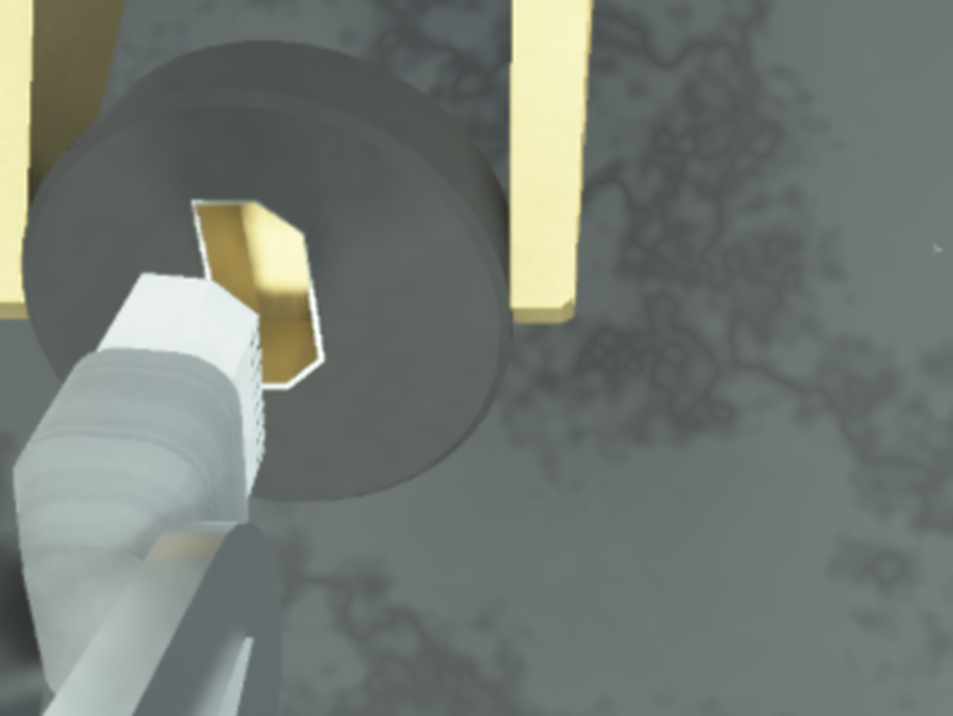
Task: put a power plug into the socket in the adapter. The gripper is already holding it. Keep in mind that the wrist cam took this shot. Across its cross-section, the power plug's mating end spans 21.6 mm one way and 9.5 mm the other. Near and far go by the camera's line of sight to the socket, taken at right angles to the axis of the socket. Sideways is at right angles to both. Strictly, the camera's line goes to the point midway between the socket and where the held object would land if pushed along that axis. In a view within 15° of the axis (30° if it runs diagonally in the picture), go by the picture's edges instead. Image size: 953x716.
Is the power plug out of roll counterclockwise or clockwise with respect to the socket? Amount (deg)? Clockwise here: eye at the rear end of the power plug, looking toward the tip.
clockwise, 6°
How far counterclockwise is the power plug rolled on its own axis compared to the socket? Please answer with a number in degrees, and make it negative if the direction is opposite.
-6
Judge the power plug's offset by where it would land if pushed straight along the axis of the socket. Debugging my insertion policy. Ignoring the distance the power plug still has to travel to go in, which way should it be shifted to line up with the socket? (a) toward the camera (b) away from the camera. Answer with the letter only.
b
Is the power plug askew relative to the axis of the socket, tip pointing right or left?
left
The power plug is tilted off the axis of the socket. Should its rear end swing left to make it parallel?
yes
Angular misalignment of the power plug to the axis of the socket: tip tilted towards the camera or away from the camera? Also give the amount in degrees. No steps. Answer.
towards, 1°
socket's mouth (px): [263, 298]
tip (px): [209, 378]
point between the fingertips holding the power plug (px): [127, 579]
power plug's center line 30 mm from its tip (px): [109, 606]
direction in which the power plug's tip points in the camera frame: [-0.10, -0.58, 0.81]
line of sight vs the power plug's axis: 37°
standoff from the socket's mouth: 19 mm
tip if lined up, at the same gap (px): [217, 396]
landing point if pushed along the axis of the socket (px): [256, 282]
